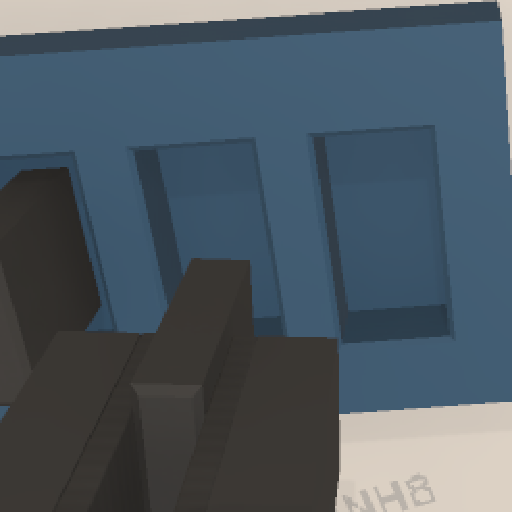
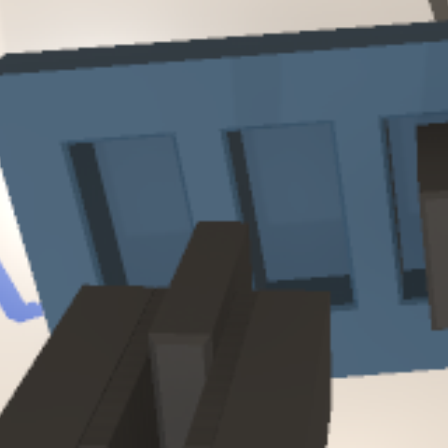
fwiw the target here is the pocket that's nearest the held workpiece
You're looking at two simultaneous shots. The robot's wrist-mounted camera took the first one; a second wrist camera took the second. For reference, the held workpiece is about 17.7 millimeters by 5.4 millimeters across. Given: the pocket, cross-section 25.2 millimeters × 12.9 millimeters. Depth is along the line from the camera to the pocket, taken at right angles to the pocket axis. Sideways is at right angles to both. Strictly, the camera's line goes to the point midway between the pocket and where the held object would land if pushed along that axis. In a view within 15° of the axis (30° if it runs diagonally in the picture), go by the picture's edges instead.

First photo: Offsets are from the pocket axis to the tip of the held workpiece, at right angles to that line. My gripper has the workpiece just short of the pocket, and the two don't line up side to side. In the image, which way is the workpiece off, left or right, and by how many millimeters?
Right, 4.8 mm
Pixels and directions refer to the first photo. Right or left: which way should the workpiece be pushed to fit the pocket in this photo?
It should be pushed to the left.
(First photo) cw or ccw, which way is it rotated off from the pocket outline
cw
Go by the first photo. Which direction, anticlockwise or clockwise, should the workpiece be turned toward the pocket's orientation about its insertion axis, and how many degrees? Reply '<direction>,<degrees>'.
anticlockwise,7
